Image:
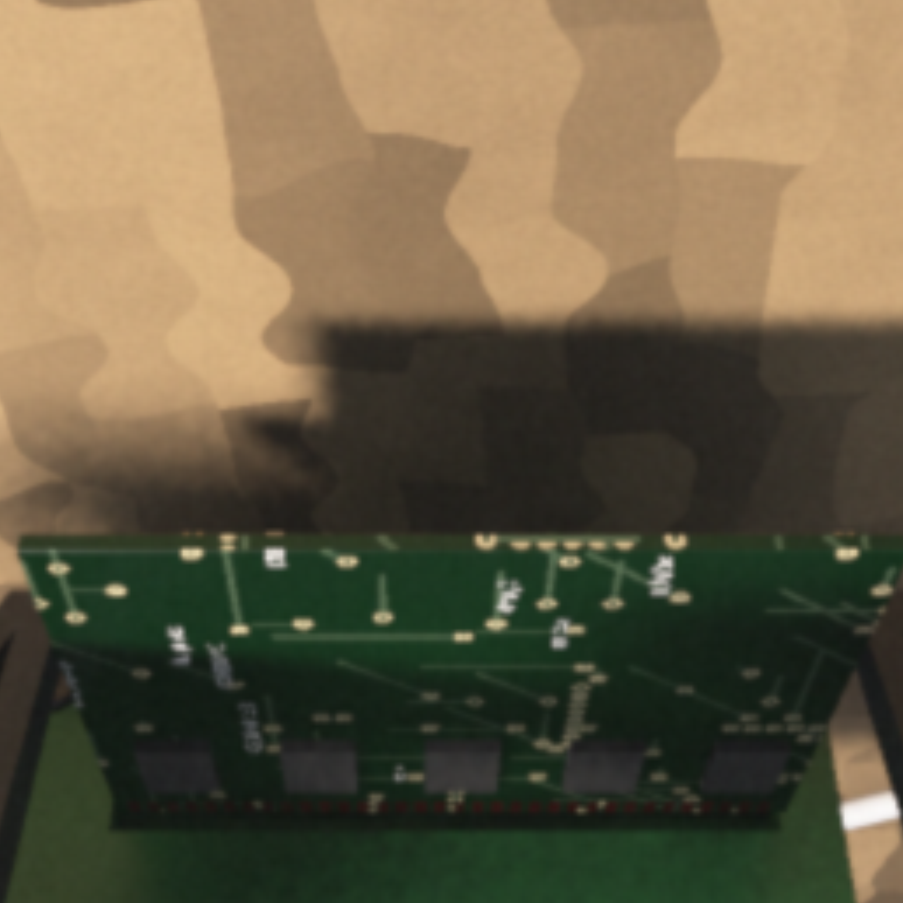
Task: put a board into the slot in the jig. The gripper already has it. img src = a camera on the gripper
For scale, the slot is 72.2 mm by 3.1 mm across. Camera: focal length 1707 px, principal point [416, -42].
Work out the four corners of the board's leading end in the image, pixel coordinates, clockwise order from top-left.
[133, 797], [770, 797], [772, 813], [131, 813]

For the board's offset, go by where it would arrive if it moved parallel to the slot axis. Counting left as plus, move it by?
0.6 mm

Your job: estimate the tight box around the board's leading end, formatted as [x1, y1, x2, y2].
[131, 797, 772, 813]

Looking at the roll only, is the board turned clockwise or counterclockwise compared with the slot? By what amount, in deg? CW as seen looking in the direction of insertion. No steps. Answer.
0 degrees

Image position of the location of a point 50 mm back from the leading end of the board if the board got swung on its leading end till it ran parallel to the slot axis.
[460, 613]

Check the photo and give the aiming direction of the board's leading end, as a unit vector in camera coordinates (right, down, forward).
[0.00, 0.69, 0.73]

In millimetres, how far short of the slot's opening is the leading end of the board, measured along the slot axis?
3.9 mm

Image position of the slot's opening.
[445, 816]

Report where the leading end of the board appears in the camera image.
[451, 805]

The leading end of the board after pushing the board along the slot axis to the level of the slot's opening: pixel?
[451, 816]
